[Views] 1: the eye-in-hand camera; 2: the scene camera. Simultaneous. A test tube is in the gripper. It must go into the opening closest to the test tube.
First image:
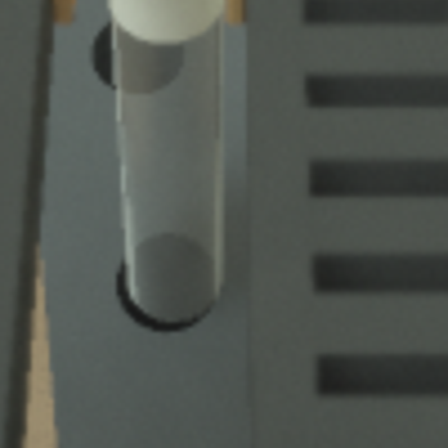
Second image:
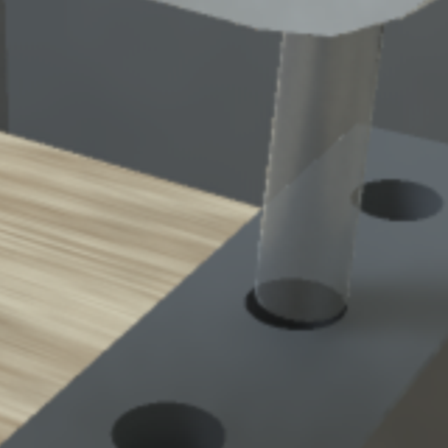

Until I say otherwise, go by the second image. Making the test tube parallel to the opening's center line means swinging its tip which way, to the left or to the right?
right
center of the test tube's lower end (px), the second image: (299,302)
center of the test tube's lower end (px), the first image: (174,283)
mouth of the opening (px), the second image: (295,303)
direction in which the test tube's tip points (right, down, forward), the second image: [-0.06, 0.92, 0.38]
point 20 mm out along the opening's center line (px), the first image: (163,202)
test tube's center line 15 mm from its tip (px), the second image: (314,180)
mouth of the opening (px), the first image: (167,282)

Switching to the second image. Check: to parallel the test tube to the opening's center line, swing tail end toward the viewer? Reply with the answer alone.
yes
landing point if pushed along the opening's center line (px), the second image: (299,307)
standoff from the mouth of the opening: 0.7 mm
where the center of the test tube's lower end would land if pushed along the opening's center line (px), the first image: (174,285)
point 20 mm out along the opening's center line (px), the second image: (303,145)
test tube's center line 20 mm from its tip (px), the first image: (171,184)

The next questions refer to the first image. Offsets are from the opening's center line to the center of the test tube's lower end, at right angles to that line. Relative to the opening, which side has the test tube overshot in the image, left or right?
Right

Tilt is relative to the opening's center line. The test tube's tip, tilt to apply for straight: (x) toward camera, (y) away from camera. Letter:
y
